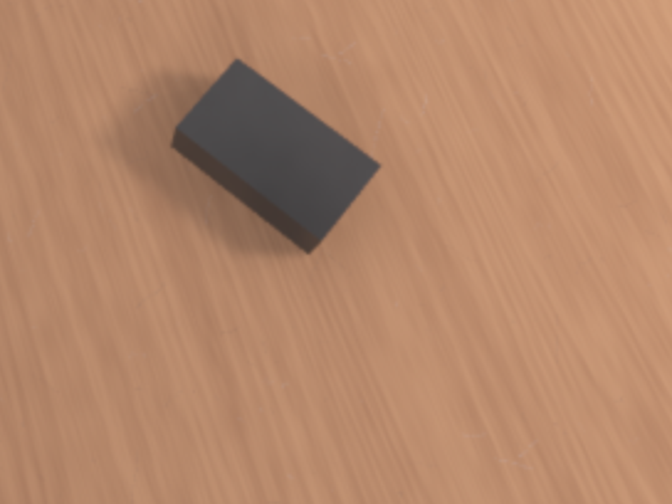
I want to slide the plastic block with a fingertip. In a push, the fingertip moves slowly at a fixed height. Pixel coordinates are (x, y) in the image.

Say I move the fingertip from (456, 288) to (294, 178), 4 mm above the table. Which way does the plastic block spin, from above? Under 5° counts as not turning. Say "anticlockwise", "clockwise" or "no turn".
no turn
